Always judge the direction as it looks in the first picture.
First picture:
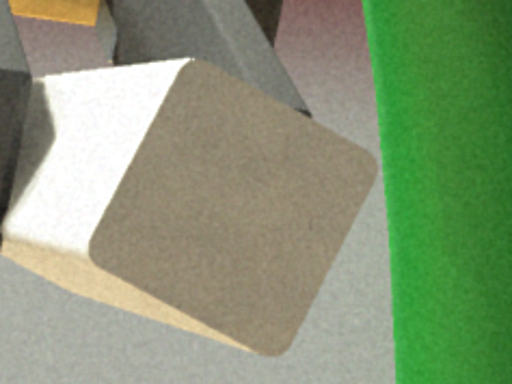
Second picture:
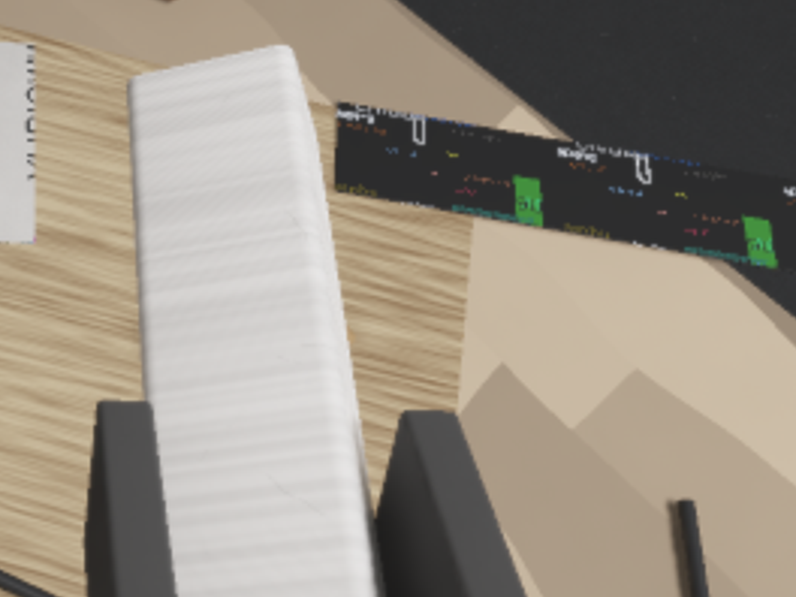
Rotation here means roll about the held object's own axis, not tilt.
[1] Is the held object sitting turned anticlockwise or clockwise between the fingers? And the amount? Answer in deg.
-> 21 degrees clockwise
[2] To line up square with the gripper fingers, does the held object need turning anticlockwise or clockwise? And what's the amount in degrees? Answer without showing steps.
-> 21 degrees anticlockwise
